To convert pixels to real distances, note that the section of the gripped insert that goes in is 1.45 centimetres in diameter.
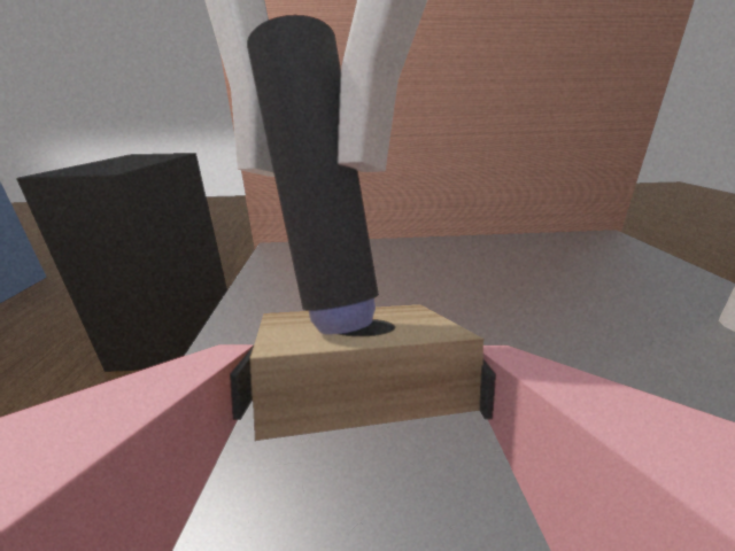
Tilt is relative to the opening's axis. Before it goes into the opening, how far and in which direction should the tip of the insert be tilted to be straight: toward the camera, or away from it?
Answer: 2.5° away from the camera

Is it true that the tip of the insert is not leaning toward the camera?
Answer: No

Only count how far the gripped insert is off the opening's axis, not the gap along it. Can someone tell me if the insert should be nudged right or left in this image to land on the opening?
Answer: It should be nudged right.

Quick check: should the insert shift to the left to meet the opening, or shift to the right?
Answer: It should shift to the right.

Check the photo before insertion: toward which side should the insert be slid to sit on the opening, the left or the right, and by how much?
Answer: The right, 3.7 mm

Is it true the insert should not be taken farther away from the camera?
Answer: No

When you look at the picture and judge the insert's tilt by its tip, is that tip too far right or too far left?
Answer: The tip is too far right.
